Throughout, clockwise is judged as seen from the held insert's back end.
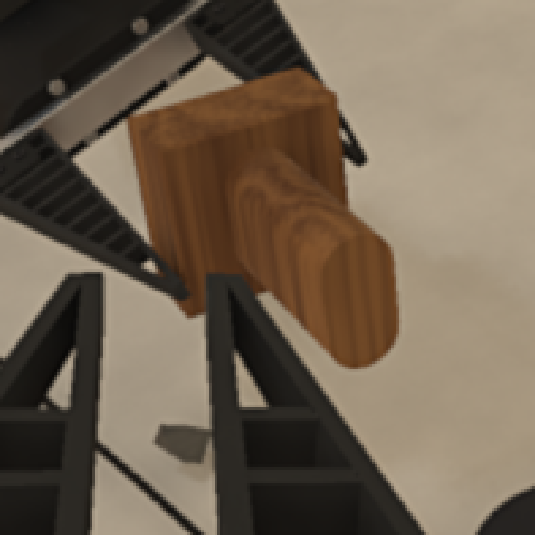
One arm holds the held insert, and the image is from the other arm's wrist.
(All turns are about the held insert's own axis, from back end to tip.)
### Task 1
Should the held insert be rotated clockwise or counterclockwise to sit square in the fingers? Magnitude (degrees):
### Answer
clockwise, 21°

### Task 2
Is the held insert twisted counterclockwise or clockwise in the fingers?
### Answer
counterclockwise
